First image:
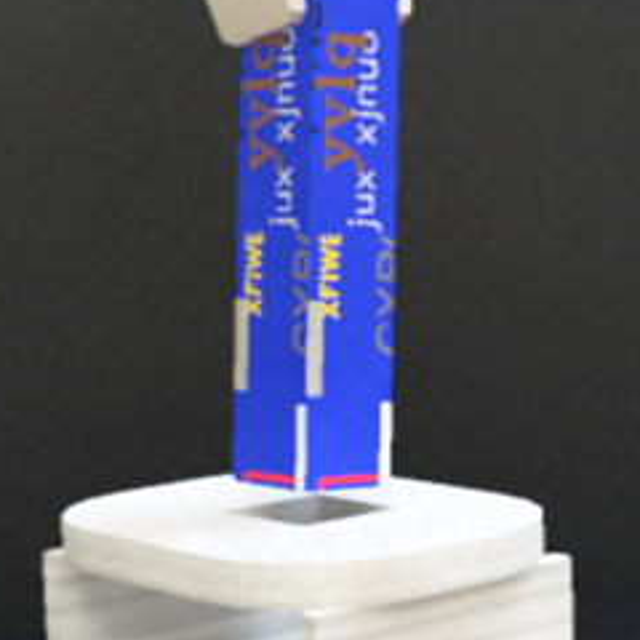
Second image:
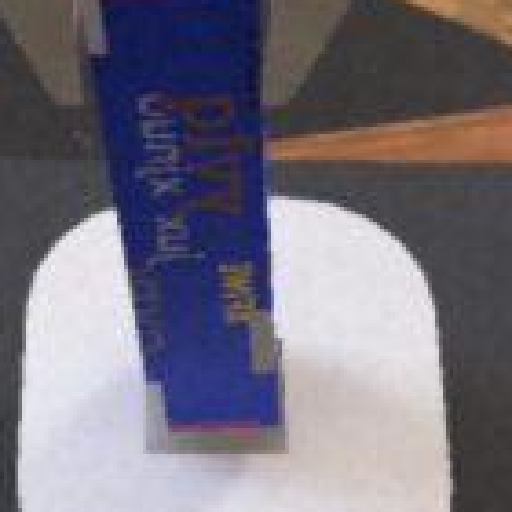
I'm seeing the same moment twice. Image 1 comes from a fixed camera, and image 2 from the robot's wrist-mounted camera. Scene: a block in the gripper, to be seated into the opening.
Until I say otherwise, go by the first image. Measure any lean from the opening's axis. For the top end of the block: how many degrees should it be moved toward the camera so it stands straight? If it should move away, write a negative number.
+4°

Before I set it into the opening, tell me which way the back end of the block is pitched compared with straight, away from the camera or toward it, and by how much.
Away from the camera by 4°

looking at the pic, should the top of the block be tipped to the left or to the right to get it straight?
left
